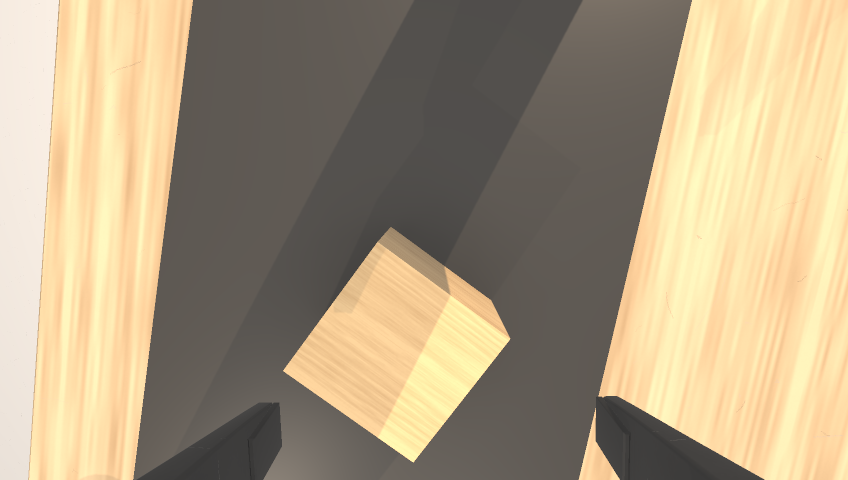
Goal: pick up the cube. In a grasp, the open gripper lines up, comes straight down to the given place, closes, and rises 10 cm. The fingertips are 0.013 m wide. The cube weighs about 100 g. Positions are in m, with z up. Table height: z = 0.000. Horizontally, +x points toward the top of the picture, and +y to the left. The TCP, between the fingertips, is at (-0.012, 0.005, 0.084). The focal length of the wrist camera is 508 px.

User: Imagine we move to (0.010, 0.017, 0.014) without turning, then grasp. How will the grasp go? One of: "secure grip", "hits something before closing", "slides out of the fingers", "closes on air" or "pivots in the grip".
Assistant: secure grip

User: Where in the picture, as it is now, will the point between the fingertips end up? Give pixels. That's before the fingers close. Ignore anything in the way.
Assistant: (405, 291)

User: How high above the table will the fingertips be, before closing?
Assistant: 0.014 m

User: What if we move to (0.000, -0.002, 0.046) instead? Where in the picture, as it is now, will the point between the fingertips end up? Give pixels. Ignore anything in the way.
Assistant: (454, 339)

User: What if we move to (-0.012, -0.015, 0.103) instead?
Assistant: (517, 457)
